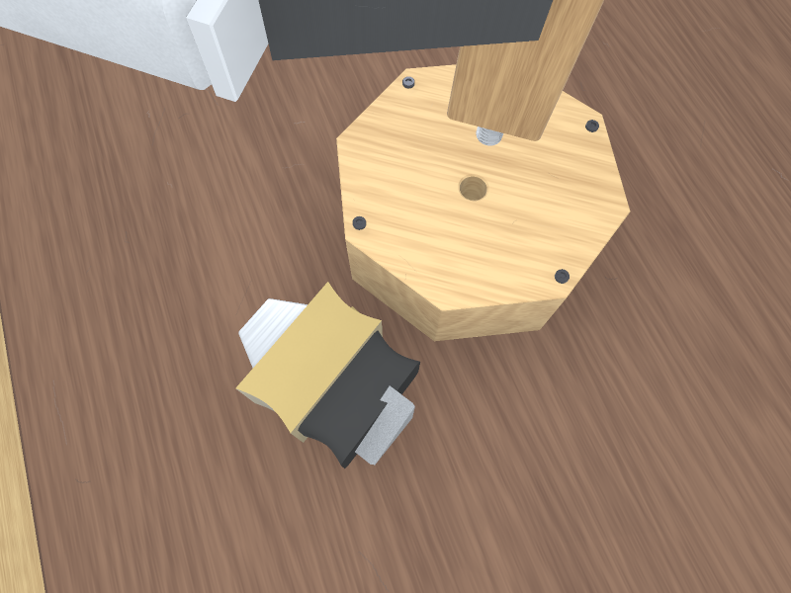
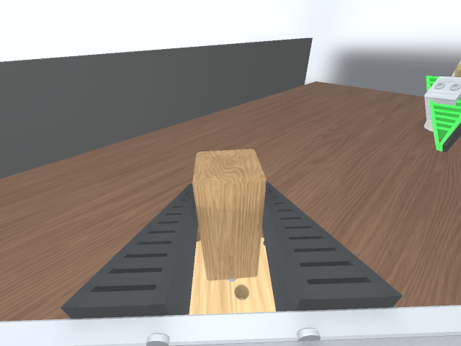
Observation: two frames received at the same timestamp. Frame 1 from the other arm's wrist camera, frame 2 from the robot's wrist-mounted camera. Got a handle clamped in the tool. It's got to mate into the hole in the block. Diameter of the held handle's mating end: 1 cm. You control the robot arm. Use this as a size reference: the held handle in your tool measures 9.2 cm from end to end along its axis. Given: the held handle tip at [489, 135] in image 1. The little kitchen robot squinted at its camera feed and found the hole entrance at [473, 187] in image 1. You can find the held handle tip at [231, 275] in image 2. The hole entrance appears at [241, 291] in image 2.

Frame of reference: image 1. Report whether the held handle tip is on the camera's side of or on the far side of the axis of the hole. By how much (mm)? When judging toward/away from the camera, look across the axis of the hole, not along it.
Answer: 7.9 mm to the far side
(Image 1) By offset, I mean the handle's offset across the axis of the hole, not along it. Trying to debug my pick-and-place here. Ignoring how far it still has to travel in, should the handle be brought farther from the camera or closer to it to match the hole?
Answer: Closer
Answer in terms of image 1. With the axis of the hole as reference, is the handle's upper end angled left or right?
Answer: right
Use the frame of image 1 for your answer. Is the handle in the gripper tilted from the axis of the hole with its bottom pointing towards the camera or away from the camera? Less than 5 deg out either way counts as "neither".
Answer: neither
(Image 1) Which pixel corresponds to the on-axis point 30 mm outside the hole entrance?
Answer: [485, 142]
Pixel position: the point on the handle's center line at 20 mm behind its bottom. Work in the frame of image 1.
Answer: [500, 98]
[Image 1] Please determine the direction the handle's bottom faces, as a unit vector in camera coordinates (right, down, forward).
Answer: [-0.04, 0.34, 0.94]
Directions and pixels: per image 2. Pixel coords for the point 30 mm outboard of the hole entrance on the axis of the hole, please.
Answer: [242, 270]
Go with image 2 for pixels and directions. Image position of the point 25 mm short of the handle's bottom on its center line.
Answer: [230, 253]
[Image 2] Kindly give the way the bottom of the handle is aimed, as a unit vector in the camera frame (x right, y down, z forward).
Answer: [0.02, 0.84, 0.54]
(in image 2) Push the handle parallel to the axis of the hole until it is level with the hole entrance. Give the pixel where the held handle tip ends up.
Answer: [231, 291]
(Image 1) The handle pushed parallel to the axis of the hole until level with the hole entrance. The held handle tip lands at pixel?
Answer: [479, 171]
